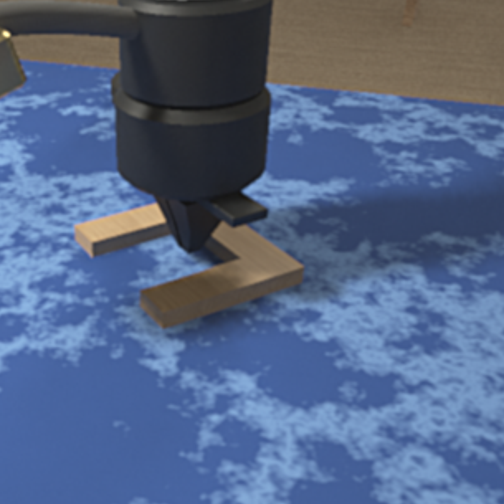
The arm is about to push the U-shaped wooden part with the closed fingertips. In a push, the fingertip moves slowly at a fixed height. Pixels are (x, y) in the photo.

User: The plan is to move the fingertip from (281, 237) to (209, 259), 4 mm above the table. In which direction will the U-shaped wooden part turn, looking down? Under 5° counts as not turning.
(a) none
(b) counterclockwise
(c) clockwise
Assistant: c
